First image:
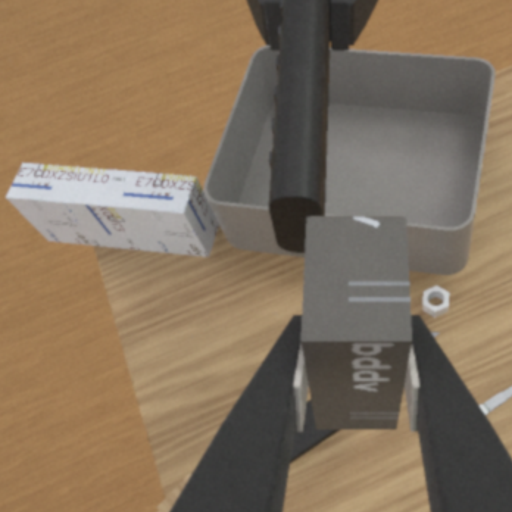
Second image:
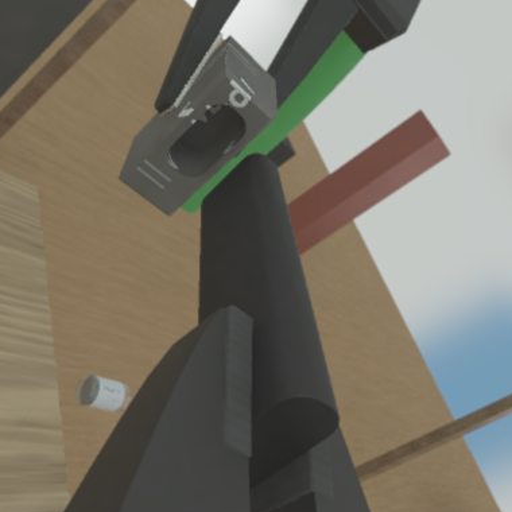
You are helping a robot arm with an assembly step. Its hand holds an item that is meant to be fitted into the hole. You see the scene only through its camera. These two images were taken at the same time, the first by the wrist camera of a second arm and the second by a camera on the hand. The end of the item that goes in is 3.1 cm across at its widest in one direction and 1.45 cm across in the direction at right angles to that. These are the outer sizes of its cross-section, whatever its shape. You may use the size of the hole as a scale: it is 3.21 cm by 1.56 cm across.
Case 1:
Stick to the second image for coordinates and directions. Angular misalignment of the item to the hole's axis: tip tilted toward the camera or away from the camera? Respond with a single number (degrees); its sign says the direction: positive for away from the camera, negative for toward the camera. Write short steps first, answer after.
If it were straight, the item would be seen about 32° from end-on
It's seen about 27° from end-on
Its rear end leans 32 - 27 = 5° toward the camera, so its tip points away from the camera
Final answer: 5

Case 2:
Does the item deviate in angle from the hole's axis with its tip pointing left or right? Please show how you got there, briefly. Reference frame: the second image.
Tip at [239, 190]
50 mm back along its center line: [247, 273]
If it were straight, that would be at [234, 285]
The difference has a component of 11.3 px right
At about 3.64 px/mm, that's 11.3 / 3.64 = 3.1 mm
Its rear end leans asin(3.1 / 50) = 4° that way, so its tip points left
Final answer: Left

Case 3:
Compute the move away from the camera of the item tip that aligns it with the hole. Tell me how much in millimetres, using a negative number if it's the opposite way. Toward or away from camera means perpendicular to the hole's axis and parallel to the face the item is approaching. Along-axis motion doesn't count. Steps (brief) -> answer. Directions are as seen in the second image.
The second image: tip at [239, 190], hole at [206, 142]
The first image: tip at [297, 227], hole at [354, 265]
Let g be the gap along the axis, d the offset away from the second image's camera, and s the offset to the right in the second image
s ≈ 13.2 mm
In the second image it looks 13.9 mm out along the axis: 0.46 g + 0.89 d - 0.07 s = 13.9
In the first image it looks 11.1 mm out along the axis: 0.83 g - 0.44 d + 0.34 s = 11.1
Solving: g = 13.2 mm, d = 9.8 mm
Final answer: -9.8

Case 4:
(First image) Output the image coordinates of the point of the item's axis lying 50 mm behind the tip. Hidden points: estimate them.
[304, 91]

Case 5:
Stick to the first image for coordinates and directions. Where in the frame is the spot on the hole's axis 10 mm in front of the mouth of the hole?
[354, 236]

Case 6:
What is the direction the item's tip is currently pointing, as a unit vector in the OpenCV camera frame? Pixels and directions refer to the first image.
[-0.01, 0.93, -0.37]

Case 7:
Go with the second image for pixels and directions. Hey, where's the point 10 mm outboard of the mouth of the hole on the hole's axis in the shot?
[204, 156]

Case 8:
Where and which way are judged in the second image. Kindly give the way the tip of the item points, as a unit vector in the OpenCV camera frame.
[-0.09, -0.57, 0.81]

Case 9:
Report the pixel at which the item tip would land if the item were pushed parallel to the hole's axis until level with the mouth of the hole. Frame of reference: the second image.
[240, 171]

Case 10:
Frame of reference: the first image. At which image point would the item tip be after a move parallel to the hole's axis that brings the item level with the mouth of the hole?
[295, 265]

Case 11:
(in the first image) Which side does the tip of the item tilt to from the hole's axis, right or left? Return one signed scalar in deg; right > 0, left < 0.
0
